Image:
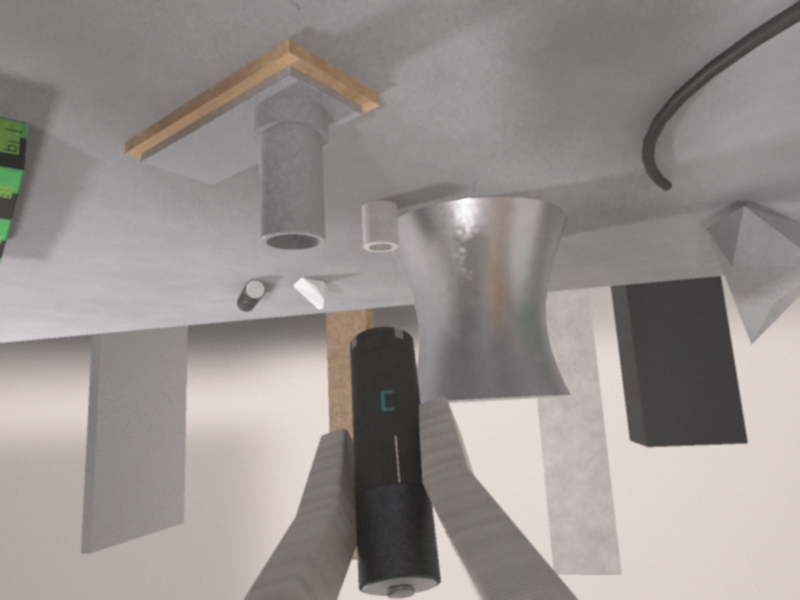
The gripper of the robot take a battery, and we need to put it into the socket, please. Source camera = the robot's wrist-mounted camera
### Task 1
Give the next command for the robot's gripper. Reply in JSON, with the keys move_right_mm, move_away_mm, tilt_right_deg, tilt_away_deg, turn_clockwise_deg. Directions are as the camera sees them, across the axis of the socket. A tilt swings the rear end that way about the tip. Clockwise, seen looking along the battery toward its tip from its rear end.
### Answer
{"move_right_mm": -21.5, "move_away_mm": 37.0, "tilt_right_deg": 1, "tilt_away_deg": 26, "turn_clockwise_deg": 0}
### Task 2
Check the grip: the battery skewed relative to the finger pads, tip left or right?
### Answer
Right
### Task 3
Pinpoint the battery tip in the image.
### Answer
(381, 343)
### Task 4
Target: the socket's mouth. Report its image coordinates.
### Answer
(293, 242)
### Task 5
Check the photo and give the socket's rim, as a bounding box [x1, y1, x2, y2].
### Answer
[266, 234, 320, 249]
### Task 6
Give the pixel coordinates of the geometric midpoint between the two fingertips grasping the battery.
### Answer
(390, 436)
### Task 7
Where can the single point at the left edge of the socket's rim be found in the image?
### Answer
(266, 242)
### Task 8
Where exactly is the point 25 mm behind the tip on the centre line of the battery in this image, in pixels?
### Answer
(389, 449)
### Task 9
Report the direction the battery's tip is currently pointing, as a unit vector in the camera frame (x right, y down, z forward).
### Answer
[-0.08, -0.79, 0.61]
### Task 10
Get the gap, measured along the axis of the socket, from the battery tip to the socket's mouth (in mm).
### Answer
35.2 mm
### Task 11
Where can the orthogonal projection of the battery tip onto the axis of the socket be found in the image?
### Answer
(295, 362)
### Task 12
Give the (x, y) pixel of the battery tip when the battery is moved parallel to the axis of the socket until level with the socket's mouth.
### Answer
(375, 194)
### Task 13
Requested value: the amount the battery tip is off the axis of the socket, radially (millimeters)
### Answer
42.8 mm
